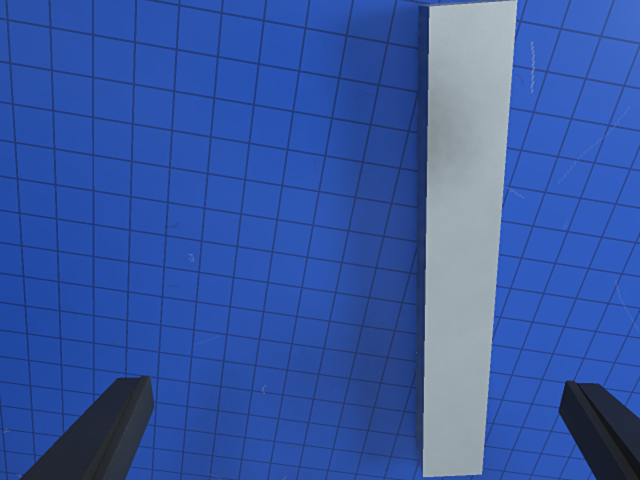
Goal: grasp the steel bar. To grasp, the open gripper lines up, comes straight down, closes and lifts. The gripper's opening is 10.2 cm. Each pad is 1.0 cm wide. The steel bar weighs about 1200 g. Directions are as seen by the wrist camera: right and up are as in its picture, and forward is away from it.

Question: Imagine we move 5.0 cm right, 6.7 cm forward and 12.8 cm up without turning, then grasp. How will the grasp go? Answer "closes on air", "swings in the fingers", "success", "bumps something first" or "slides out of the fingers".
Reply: swings in the fingers

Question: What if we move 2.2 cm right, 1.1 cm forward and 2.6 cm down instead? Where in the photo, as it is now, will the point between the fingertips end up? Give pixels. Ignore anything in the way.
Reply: [434, 478]

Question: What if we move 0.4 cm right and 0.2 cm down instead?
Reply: [371, 401]

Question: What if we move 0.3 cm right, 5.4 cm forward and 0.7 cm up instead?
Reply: [356, 328]

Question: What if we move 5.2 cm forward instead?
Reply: [346, 351]

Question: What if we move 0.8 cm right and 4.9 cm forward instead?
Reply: [371, 352]

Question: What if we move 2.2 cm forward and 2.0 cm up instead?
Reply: [352, 304]

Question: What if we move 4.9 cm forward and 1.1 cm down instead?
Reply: [347, 386]

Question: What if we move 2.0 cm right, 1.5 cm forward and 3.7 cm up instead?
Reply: [425, 242]
